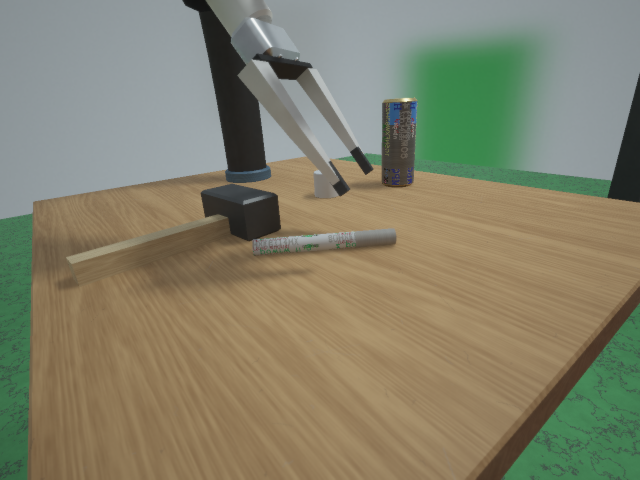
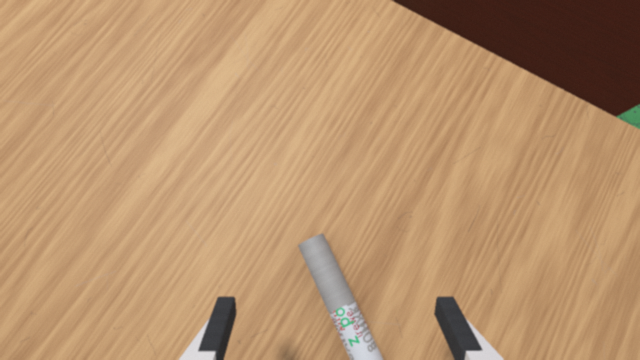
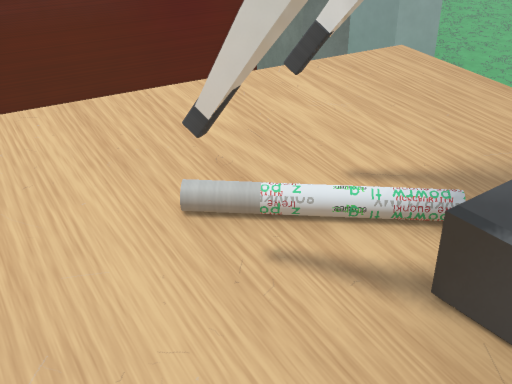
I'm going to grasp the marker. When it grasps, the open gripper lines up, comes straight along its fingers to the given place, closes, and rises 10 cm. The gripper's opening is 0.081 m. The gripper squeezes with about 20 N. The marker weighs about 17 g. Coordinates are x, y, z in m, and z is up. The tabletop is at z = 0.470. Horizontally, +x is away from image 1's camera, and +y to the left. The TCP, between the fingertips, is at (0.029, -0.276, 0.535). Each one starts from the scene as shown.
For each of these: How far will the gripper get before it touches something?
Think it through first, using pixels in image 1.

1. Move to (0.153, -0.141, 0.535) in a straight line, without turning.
Path of the gripper's tip: (358, 181) to (243, 166)
Height above the table: 0.065 m to 0.065 m
Nothing is in the way.
Answer: All the way

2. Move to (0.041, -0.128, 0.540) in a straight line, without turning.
Path of the gripper's tip: (358, 181) to (207, 181)
Height above the table: 0.065 m to 0.070 m
Nothing is in the way.
Answer: All the way
